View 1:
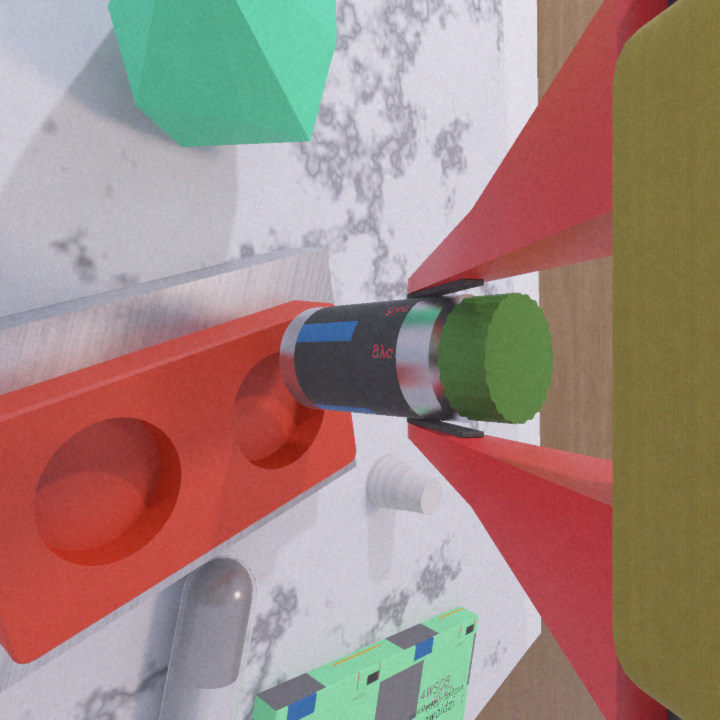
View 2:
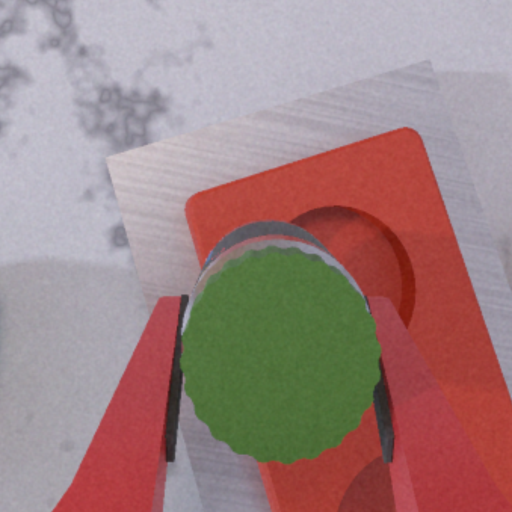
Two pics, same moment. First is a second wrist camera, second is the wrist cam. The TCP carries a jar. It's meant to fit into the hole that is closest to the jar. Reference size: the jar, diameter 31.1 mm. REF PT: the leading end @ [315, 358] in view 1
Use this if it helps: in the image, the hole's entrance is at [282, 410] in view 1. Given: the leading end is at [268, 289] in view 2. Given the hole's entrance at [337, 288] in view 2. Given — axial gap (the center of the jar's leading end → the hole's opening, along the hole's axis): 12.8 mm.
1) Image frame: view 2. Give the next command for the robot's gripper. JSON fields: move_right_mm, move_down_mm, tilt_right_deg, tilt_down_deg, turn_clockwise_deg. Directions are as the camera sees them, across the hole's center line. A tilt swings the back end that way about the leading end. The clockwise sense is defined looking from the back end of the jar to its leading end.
{"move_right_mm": 18.6, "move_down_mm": 1.0, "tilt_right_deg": 7, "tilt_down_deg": -3, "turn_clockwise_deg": 0}
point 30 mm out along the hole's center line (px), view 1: [348, 429]
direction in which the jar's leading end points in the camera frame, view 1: [-0.70, 0.00, 0.72]
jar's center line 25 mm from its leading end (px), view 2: [271, 307]
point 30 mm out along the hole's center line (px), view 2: [369, 300]
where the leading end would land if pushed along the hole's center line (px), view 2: [260, 285]
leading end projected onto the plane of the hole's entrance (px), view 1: [288, 353]
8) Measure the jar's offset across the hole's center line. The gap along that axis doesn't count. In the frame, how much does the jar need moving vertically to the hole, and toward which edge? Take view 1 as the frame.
18.4 mm, toward the bottom edge
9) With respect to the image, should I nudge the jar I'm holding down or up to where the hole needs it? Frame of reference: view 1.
down
